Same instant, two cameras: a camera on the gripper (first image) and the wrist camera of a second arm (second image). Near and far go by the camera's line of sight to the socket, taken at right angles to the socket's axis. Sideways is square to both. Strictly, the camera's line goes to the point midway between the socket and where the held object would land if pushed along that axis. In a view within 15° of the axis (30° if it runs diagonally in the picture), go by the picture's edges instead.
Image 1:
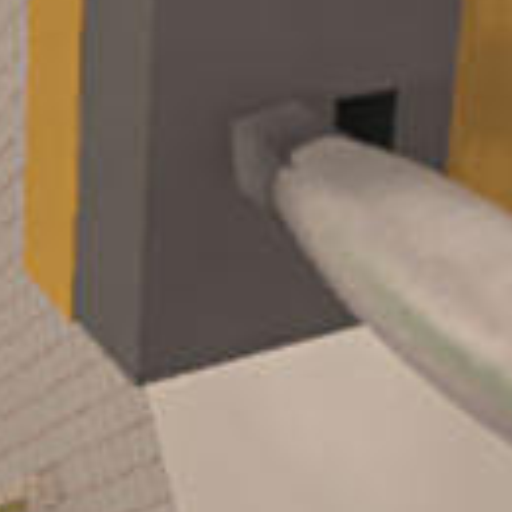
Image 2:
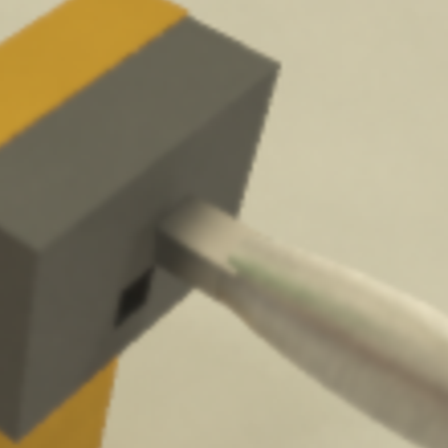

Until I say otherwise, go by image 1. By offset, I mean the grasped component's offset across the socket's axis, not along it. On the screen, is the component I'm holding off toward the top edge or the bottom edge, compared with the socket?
bottom
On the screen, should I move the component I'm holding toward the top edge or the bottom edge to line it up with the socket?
top
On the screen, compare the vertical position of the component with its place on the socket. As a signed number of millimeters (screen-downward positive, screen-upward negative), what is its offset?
+5.0 mm
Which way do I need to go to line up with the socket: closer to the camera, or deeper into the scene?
Deeper into the scene.
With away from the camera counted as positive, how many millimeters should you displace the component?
8.3 mm
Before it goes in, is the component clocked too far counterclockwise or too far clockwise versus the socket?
counterclockwise
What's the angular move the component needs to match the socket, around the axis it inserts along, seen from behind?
9 degrees clockwise
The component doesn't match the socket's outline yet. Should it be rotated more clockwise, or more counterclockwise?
It should be rotated more clockwise.
